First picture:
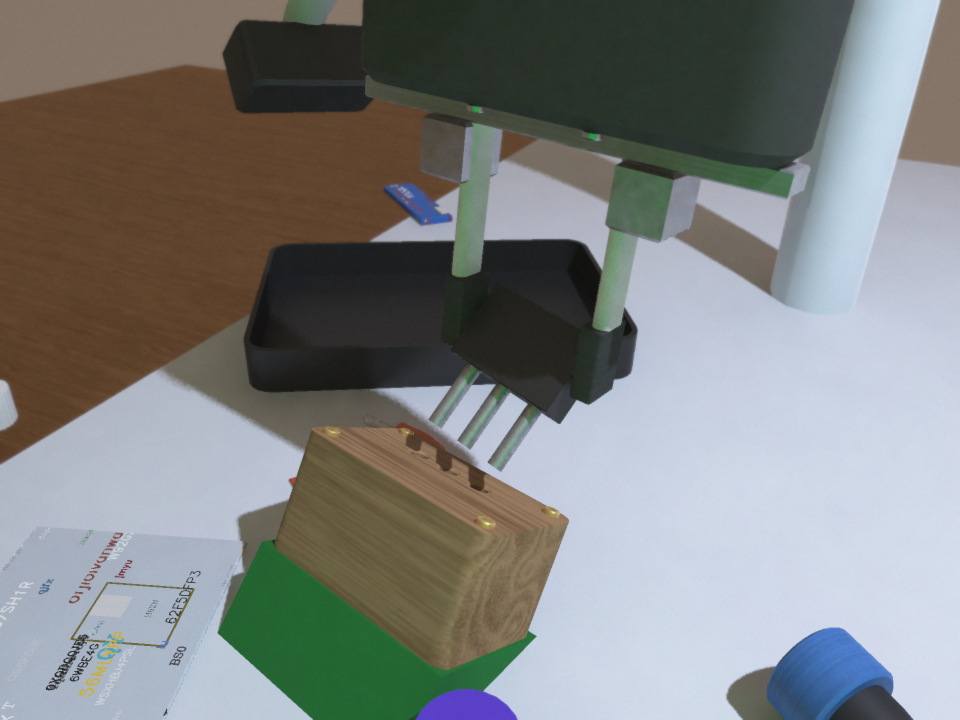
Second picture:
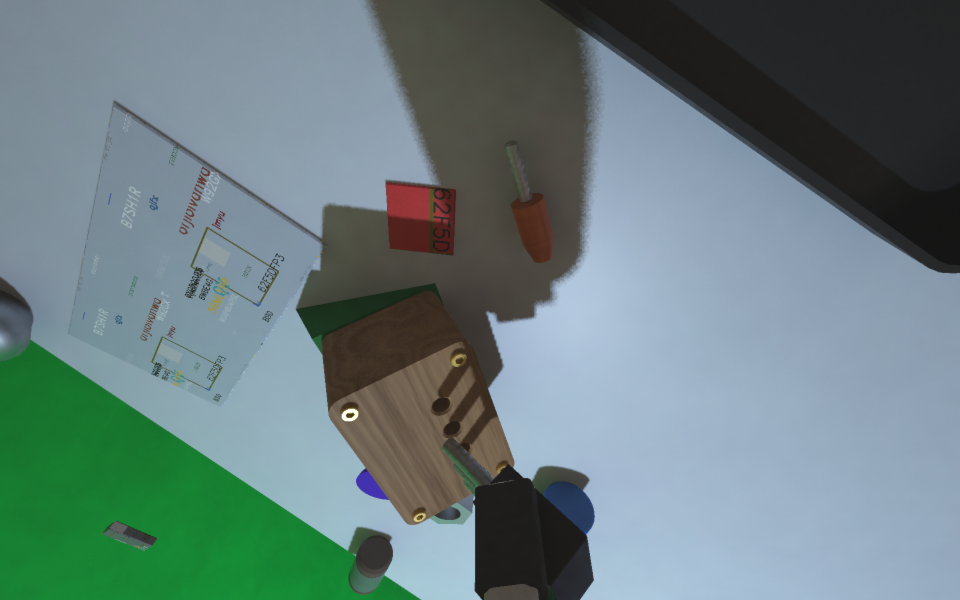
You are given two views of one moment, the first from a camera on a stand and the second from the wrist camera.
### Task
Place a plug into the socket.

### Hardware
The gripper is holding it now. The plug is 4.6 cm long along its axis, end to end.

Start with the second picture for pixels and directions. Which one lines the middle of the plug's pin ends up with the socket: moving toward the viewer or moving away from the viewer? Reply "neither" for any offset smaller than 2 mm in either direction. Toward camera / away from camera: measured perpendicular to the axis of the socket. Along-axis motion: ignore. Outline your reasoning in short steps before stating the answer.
The second picture: tip at (458, 462), socket at (452, 429)
The first picture: tip at (463, 444), socket at (448, 470)
Let g be the gap along the axis, d the offset away from the second picture's camera, and s the offset to the right in the second picture
s ≈ -2.6 mm
In the second picture it looks 9.9 mm out along the axis: 0.75 g + 0.67 d + 0.01 s = 9.9
In the first picture it looks 8.3 mm out along the axis: 0.96 g - 0.15 d + 0.22 s = 8.3
Solving: g = 9.8 mm, d = 3.8 mm
=> toward
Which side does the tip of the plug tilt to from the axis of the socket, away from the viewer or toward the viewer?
toward
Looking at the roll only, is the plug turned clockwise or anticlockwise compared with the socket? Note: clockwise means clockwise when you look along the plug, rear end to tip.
anticlockwise
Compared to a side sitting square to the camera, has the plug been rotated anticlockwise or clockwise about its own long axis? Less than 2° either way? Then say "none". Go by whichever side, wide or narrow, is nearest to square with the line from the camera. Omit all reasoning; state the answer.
clockwise
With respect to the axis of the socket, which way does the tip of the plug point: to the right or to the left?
left
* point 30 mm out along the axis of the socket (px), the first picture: (481, 376)
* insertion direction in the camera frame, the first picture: [-0.33, 0.94, 0.12]
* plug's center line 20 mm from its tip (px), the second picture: (502, 507)
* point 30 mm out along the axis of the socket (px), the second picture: (488, 506)
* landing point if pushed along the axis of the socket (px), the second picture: (449, 440)
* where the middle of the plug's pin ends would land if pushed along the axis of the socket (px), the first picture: (452, 475)
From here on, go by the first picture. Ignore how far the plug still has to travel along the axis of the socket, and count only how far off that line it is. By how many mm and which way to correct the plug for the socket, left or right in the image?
1.8 mm left
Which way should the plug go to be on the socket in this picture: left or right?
left
